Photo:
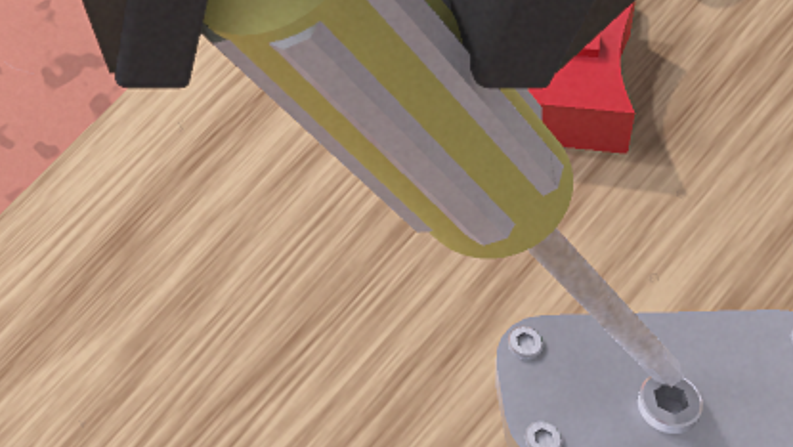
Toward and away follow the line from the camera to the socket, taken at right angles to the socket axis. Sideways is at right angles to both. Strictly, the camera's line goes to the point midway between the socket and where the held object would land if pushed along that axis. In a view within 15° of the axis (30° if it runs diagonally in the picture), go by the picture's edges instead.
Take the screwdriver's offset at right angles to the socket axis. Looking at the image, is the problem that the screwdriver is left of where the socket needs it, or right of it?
It's left of it.

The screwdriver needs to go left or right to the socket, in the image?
Right

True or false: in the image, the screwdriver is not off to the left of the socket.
False

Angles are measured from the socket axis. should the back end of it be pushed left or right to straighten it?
right

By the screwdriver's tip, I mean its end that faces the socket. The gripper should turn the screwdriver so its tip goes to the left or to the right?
So the tip goes to the left.

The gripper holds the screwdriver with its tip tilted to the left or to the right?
The tip is tilted to the right.

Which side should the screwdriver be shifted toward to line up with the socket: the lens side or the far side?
the lens side

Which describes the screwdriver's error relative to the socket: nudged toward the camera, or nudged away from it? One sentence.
It's nudged away from the camera.

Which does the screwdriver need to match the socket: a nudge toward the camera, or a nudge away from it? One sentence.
It needs a nudge toward the camera.
